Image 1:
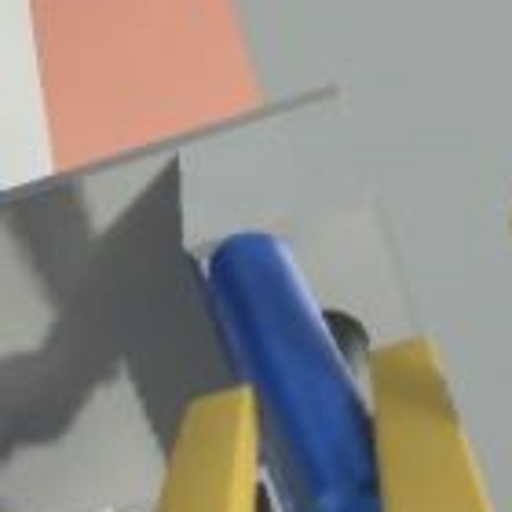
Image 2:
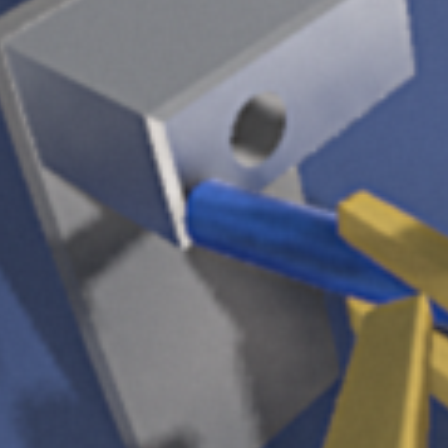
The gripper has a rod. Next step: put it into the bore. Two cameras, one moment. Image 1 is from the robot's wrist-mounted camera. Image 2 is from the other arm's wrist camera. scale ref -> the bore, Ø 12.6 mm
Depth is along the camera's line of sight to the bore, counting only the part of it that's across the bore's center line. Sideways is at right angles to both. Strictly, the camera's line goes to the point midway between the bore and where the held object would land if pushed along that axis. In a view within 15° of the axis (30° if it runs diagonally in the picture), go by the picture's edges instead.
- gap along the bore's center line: 1.8 mm
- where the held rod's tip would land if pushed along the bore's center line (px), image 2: (195, 207)
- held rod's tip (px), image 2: (203, 211)
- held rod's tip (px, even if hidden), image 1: (247, 266)
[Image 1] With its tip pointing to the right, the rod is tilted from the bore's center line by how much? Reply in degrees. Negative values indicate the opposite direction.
-6
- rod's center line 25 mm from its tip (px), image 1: (291, 367)
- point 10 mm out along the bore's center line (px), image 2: (303, 149)
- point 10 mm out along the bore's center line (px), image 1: (332, 388)
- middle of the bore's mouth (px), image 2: (259, 129)
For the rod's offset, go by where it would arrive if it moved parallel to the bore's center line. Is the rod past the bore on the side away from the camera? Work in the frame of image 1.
No
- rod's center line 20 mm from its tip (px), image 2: (298, 241)
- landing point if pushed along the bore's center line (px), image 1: (246, 261)
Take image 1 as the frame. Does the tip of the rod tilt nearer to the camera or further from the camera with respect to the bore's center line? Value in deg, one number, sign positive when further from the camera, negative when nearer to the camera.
-4
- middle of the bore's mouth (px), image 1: (322, 352)
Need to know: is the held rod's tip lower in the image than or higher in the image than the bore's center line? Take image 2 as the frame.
lower
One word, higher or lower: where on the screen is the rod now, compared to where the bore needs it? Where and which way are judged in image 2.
lower
